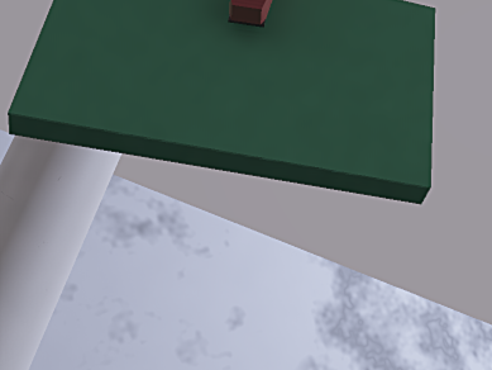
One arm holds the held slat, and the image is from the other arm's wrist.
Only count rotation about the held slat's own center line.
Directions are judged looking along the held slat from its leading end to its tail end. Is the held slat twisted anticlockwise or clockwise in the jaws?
Clockwise
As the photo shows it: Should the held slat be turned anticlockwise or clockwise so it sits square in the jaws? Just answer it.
Anticlockwise
